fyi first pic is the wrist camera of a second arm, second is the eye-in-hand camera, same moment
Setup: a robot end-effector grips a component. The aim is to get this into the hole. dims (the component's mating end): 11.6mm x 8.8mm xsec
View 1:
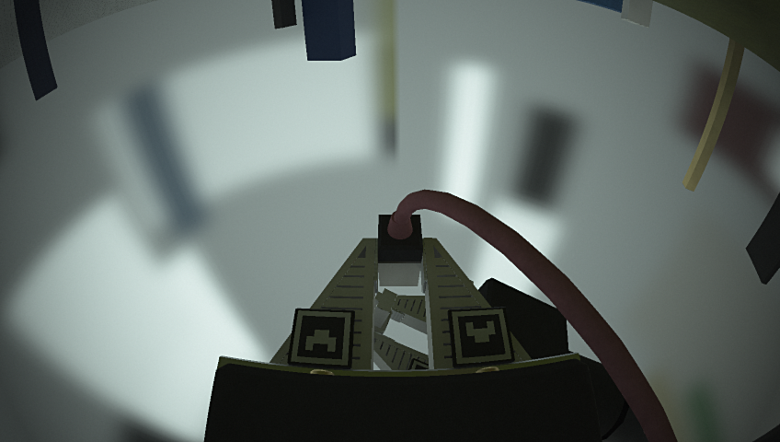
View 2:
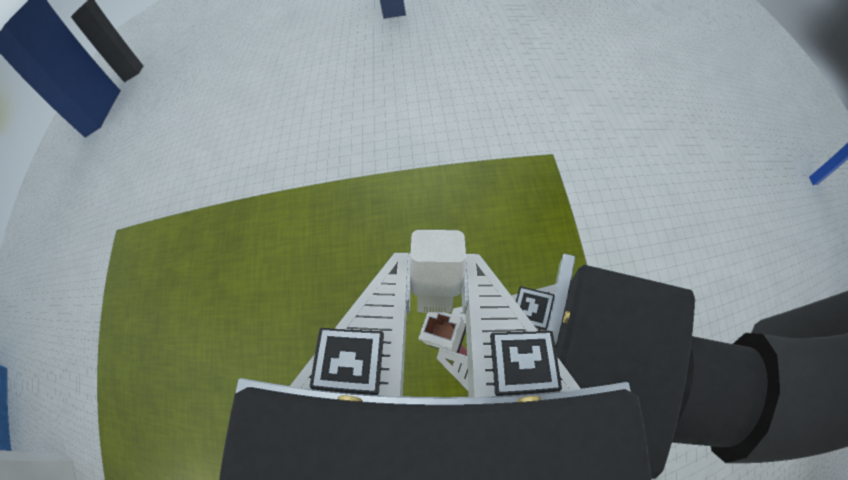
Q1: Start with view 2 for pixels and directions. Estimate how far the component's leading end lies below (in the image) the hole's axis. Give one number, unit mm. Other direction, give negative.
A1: -4
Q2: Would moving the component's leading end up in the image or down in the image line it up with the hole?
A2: Down
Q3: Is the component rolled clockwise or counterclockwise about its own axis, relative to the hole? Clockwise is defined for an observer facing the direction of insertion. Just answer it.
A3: Counterclockwise
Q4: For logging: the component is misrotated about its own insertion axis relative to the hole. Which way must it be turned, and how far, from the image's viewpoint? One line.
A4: clockwise 20 degrees
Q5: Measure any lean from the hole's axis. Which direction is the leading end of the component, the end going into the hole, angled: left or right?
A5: left
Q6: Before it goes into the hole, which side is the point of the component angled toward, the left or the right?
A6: It's angled toward the left.
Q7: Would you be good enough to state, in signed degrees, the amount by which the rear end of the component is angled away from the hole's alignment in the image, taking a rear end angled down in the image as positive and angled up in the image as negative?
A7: -14°
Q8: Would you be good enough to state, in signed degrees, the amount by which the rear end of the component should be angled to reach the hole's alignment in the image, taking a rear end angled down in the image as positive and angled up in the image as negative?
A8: +14°
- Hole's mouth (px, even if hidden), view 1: (398, 270)
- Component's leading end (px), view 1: (387, 300)
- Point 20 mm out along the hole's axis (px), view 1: (397, 294)
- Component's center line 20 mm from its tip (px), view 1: (375, 321)
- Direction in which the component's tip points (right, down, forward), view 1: [0.31, -0.71, -0.63]
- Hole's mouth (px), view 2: (439, 328)
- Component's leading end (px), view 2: (434, 304)
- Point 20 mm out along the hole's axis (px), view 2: (430, 317)
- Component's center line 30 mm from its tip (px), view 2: (437, 251)
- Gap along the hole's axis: 24 mm
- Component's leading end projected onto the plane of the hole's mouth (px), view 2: (445, 319)
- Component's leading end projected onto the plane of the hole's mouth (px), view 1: (386, 272)
